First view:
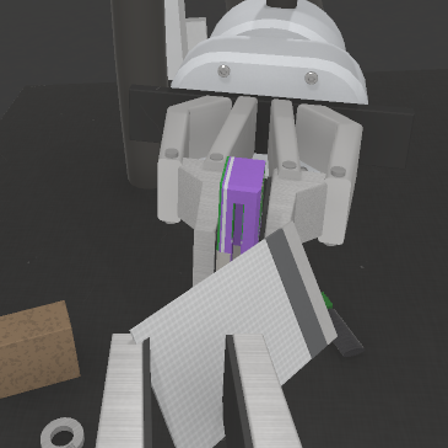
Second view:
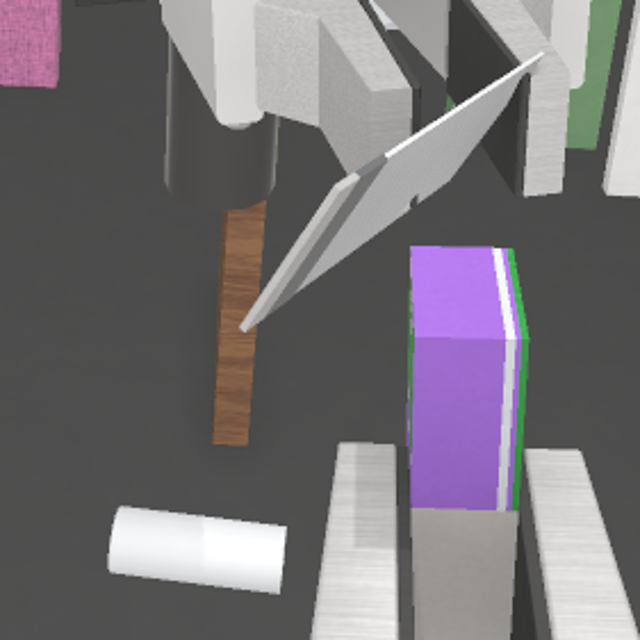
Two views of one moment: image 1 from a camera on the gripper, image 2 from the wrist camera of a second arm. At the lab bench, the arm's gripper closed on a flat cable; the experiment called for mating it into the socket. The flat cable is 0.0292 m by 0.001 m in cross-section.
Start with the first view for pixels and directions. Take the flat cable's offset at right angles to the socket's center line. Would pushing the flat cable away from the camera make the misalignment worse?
No

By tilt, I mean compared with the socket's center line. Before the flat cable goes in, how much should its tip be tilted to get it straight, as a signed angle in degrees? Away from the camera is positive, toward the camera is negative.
+3°

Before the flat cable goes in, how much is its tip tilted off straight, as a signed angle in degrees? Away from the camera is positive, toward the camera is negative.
-3°

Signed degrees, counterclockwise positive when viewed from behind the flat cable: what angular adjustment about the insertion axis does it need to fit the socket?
-30

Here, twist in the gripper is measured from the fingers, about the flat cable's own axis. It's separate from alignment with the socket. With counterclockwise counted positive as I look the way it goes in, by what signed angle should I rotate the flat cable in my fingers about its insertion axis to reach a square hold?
-32°

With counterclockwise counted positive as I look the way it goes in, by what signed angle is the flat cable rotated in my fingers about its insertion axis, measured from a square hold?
32°

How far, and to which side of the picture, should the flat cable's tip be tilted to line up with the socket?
34° to the left

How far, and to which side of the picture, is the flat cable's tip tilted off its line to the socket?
34° to the right

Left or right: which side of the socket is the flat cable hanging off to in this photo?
right

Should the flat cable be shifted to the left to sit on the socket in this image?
Yes

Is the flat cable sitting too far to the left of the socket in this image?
No
